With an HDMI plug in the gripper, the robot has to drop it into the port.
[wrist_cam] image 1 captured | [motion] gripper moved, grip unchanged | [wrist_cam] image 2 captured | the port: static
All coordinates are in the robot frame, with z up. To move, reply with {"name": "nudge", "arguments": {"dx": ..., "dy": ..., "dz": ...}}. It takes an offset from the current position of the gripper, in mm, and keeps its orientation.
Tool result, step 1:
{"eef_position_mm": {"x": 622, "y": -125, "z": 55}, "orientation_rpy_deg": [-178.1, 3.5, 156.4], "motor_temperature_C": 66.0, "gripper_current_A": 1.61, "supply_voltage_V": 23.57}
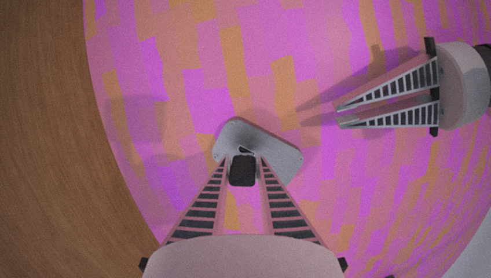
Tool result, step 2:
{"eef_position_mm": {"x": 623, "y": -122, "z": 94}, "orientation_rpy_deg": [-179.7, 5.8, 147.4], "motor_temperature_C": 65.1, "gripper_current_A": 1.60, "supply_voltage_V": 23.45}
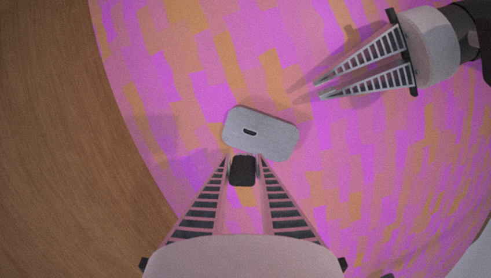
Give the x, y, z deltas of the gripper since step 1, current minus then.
{"x": 1, "y": 3, "z": 39}

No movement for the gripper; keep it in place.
{"name": "nudge", "arguments": {"dx": 0, "dy": 0, "dz": 0}}
